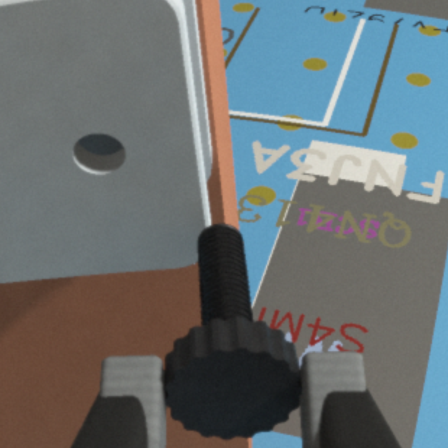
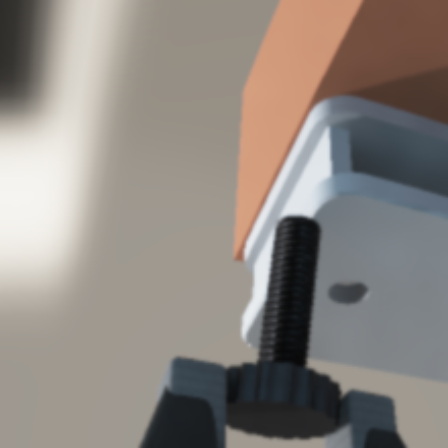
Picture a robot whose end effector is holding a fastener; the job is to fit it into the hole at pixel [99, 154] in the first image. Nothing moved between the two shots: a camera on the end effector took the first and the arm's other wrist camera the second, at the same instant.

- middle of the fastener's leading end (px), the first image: (220, 240)
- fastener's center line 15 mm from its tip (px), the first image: (227, 321)
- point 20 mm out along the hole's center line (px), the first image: (79, 280)
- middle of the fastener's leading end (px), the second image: (298, 226)
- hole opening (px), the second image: (348, 292)
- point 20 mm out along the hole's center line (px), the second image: (353, 413)
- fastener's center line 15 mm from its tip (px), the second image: (286, 331)
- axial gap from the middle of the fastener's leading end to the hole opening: 1.7 mm
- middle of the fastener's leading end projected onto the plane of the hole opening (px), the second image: (298, 216)
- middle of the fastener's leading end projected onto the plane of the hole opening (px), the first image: (220, 231)
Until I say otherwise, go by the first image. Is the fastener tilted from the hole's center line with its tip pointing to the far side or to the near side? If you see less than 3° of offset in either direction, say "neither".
far side
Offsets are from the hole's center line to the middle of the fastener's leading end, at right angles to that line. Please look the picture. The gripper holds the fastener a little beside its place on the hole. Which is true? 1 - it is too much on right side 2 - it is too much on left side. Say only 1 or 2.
1
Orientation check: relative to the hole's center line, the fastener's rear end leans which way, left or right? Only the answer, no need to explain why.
right
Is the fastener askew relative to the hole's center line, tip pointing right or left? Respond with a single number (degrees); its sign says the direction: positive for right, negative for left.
-2
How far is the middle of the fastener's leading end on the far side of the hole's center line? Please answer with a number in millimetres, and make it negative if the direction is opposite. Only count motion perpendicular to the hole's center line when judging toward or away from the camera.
+11.7
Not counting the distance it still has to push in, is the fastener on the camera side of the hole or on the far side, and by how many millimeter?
On the far side, 11.7 mm.
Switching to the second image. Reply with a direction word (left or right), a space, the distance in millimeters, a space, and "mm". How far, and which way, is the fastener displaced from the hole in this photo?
left 6.6 mm
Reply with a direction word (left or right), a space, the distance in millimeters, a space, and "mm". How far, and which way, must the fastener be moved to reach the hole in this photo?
right 6.6 mm
